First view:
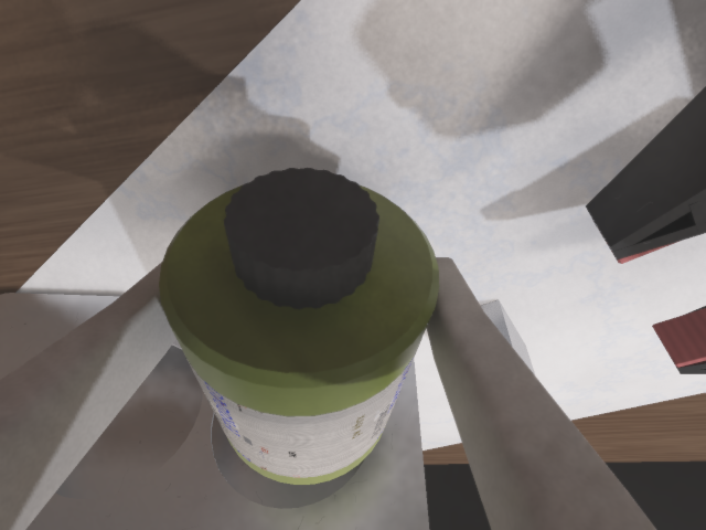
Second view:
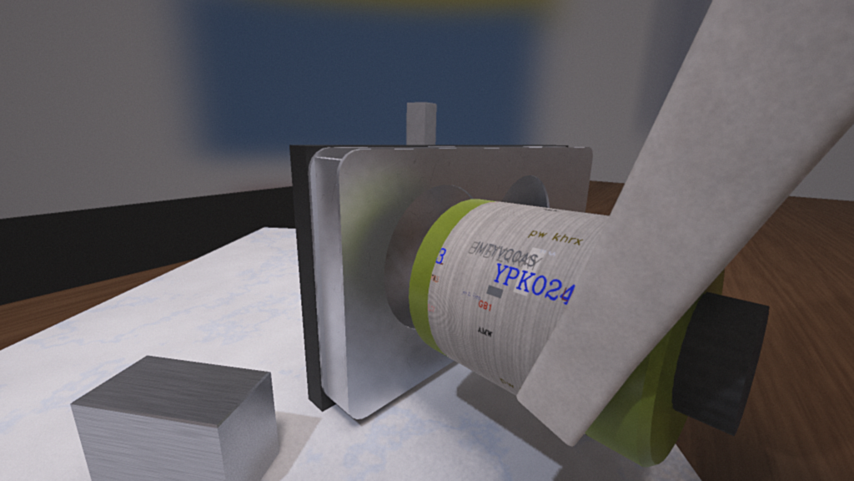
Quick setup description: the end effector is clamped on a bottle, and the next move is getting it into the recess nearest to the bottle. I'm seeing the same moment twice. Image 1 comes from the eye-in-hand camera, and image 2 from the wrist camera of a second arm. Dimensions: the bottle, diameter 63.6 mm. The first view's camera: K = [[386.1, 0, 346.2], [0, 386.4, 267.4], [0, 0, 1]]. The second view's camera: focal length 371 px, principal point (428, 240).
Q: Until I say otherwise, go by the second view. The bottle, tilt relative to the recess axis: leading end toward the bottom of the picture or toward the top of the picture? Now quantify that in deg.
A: 0°
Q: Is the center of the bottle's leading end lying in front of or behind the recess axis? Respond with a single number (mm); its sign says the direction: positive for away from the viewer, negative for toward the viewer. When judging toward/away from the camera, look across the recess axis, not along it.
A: -6.0
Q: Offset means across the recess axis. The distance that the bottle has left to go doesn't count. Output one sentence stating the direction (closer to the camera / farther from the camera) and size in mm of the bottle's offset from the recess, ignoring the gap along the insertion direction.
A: The bottle is 6.0 mm closer to the camera.
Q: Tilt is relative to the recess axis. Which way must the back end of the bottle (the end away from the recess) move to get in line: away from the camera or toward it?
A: Away from the camera
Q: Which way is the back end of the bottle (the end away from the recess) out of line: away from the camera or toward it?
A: Toward it
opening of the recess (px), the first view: (293, 415)
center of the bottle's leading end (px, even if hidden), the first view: (307, 393)
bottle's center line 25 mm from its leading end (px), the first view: (306, 363)
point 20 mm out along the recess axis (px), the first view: (288, 394)
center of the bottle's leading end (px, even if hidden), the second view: (464, 275)
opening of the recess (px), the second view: (440, 258)
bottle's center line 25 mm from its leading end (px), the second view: (515, 292)
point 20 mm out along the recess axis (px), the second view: (476, 270)
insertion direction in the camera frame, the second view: [-0.72, -0.20, 0.66]
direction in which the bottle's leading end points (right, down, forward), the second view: [-0.68, -0.18, 0.71]
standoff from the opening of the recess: 19.4 mm
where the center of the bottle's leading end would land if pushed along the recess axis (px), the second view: (430, 264)
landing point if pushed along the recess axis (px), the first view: (310, 414)
